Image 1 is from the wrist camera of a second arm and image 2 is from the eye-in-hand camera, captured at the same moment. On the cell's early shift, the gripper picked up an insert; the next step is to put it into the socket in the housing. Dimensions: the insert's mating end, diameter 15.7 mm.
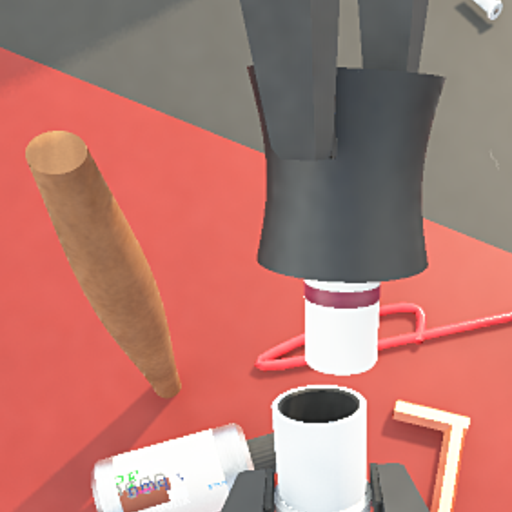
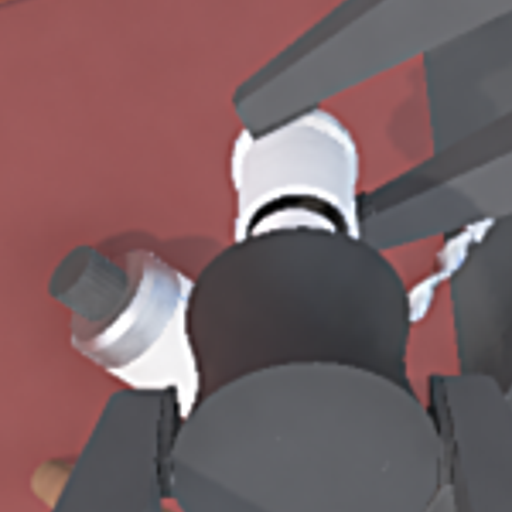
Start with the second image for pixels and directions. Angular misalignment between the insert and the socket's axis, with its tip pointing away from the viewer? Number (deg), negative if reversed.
3
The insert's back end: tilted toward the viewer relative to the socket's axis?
yes
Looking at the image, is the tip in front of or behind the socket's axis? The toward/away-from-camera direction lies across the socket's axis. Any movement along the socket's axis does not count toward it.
in front
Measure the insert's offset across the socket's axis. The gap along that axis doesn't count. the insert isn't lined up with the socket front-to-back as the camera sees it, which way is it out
forward, toward the camera
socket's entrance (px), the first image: (319, 404)
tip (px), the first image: (340, 360)
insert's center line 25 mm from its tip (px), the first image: (343, 246)
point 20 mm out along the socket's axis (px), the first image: (315, 321)
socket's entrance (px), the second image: (297, 237)
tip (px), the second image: (294, 248)
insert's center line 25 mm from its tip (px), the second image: (299, 333)
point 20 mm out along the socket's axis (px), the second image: (299, 303)
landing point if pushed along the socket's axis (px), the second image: (293, 212)
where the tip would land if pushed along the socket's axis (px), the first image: (341, 406)
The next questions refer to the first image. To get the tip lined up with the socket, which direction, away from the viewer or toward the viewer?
away
